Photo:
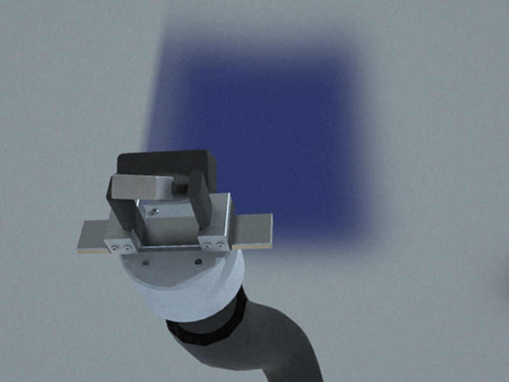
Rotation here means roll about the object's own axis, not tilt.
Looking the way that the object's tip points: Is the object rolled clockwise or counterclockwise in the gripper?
Counterclockwise
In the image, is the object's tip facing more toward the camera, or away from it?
Toward
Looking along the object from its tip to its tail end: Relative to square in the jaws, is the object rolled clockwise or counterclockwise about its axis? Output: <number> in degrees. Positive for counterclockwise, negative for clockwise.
-5
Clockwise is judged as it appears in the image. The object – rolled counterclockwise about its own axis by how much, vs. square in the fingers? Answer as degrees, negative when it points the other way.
-5
